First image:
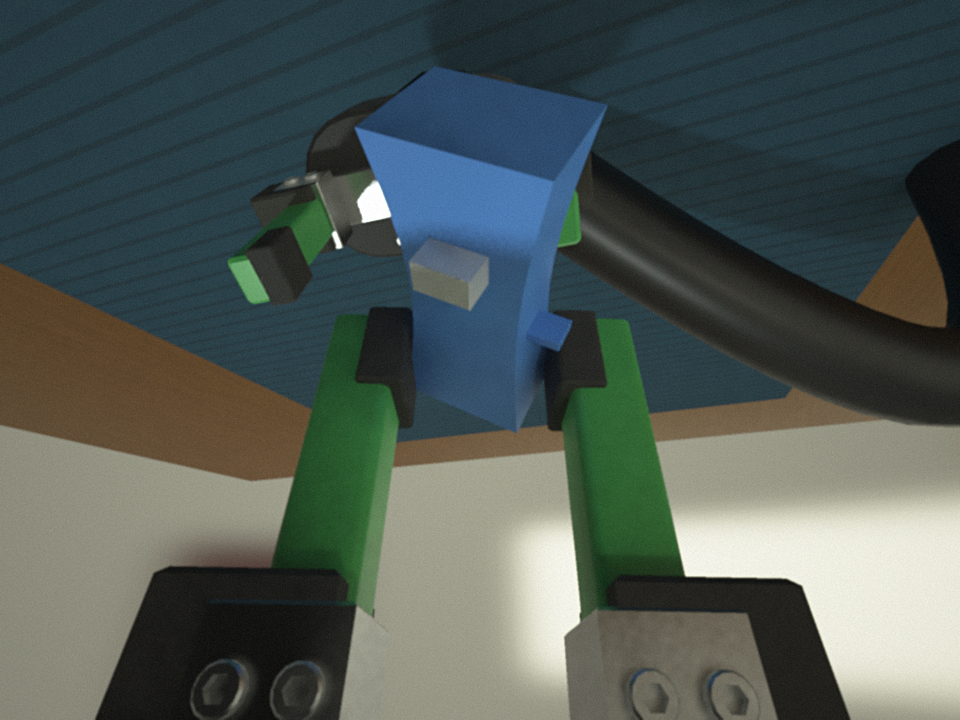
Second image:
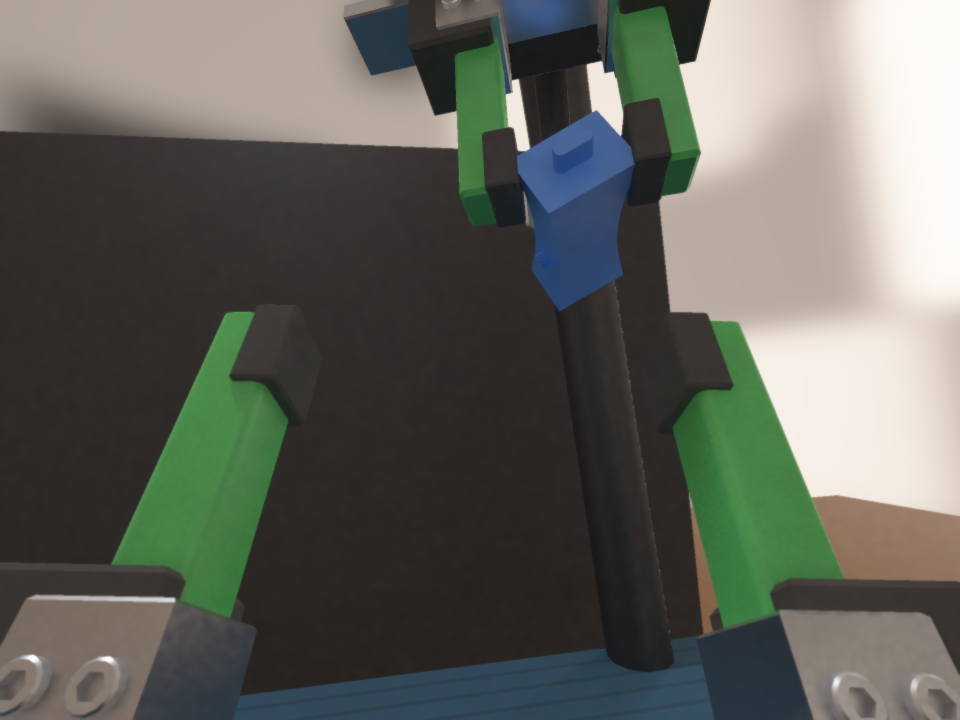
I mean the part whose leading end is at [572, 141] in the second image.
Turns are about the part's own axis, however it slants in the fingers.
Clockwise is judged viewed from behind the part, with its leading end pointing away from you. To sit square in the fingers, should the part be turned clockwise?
no
